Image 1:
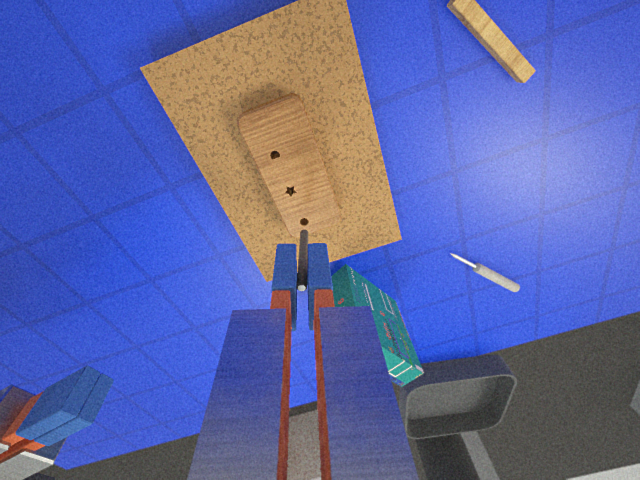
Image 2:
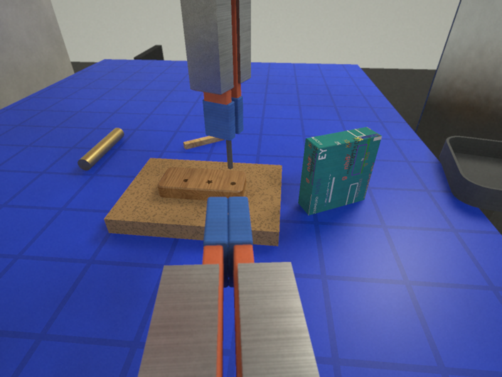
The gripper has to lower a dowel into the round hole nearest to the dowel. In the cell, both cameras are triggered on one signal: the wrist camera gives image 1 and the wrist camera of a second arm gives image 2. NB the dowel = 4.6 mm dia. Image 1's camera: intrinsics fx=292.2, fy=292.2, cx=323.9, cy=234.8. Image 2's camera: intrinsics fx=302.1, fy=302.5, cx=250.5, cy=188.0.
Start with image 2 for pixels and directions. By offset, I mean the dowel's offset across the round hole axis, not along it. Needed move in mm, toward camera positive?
1.0 mm
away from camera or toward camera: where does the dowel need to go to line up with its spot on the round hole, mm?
toward camera, 1.0 mm
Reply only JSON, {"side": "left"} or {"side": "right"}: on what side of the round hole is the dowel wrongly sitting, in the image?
{"side": "left"}
